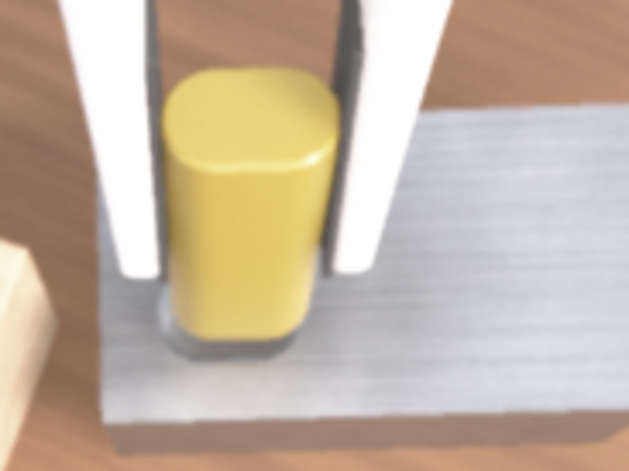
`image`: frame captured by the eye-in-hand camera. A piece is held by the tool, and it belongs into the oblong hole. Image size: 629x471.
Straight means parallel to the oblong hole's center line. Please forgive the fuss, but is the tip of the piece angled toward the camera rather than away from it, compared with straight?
Yes
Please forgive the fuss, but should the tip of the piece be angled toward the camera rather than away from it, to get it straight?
No
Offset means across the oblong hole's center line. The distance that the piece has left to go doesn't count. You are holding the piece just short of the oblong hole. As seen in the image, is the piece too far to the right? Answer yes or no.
Yes
